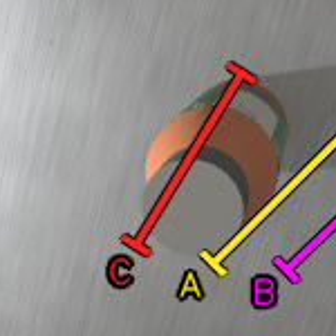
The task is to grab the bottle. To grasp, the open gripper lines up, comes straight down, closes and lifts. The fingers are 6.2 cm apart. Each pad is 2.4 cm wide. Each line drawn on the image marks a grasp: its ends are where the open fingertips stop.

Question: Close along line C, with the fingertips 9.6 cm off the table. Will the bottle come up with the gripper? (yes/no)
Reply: yes
